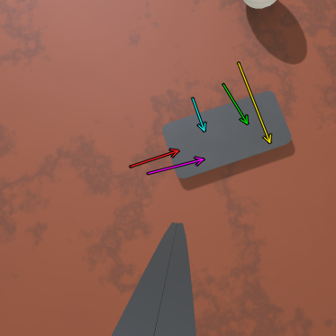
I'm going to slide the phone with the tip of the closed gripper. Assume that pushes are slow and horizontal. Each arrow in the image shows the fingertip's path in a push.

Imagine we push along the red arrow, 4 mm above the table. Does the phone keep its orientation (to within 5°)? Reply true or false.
true

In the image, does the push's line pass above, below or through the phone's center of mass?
Through it

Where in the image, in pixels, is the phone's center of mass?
(226, 134)

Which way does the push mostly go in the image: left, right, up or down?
right

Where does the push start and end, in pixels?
From (130, 166) to (178, 150)
